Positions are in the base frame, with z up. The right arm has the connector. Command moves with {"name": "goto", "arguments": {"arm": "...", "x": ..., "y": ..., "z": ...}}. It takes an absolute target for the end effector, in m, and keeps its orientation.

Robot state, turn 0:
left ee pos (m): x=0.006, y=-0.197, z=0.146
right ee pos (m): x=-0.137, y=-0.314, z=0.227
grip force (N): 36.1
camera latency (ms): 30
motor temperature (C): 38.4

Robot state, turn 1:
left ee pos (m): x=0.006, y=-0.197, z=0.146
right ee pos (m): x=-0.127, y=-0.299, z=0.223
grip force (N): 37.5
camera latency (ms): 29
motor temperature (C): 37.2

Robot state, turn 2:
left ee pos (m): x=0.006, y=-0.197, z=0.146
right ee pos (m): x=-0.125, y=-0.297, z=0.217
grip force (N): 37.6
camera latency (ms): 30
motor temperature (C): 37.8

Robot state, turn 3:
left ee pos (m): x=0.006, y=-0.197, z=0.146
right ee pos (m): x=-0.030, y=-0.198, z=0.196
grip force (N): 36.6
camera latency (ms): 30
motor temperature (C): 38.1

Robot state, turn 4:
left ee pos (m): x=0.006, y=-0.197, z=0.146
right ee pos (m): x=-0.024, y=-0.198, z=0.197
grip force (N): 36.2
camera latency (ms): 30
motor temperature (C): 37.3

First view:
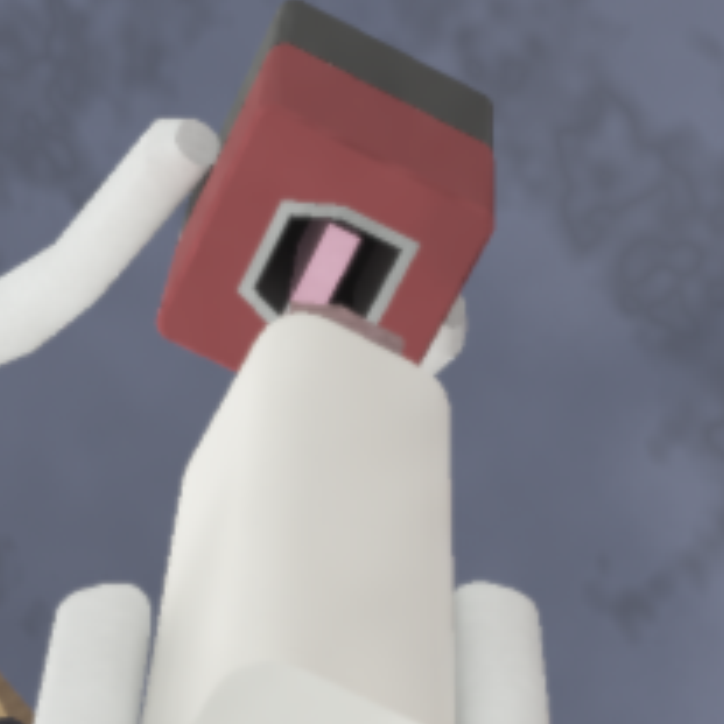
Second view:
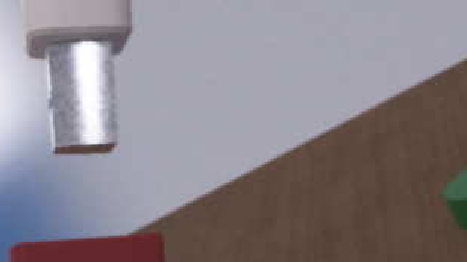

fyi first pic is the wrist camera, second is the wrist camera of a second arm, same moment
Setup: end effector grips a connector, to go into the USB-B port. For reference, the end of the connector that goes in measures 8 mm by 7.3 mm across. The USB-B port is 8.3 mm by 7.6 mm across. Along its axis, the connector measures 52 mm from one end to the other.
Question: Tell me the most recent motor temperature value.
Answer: 37.3 C
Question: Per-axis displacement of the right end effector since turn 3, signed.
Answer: x=0.006, y=0.000, z=0.001
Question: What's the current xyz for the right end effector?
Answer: x=-0.024, y=-0.198, z=0.197
